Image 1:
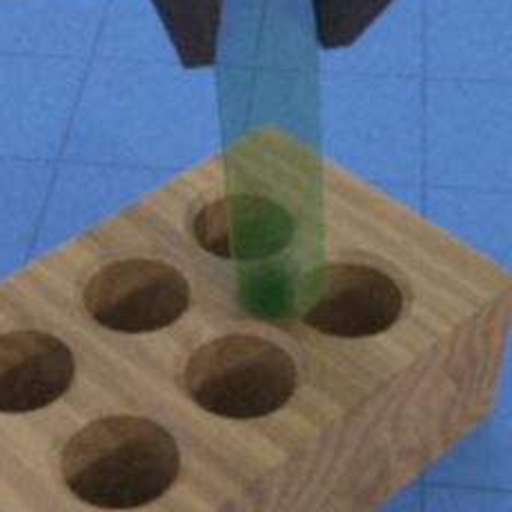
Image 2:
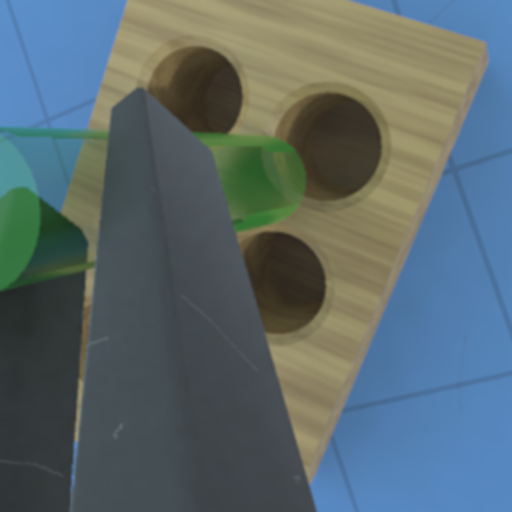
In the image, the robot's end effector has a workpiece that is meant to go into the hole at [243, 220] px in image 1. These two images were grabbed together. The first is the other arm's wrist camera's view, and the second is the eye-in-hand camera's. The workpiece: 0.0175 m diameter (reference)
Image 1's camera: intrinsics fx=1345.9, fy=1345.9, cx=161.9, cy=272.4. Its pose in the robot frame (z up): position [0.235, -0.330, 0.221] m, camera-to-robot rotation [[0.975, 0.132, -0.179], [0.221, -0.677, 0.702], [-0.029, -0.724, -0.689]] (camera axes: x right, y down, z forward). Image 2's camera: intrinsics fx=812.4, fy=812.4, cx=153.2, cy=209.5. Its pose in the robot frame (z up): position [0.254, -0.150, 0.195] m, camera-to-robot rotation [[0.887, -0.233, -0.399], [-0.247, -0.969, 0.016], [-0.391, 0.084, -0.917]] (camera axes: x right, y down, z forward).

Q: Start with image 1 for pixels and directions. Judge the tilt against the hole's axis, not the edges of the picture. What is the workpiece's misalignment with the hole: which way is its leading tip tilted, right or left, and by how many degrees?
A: Right, 4 degrees

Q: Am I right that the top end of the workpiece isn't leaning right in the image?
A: Yes

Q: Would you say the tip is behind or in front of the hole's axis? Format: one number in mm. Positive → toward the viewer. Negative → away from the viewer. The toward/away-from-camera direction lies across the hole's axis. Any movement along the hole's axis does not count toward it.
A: 21.3

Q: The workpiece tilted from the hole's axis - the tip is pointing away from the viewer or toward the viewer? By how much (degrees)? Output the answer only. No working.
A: toward, 3°
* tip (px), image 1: (280, 291)
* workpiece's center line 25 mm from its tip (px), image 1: (274, 187)
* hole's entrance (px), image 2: (190, 97)
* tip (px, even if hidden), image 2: (264, 180)
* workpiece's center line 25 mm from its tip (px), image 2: (211, 185)
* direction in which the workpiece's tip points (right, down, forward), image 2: [0.47, -0.07, 0.88]
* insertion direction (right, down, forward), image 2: [0.39, -0.08, 0.92]
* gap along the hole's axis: 0.8 mm
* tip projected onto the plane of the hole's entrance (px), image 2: (265, 179)
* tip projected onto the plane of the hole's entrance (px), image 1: (280, 294)

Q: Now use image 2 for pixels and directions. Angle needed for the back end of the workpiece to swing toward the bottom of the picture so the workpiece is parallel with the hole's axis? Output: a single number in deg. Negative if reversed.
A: 1
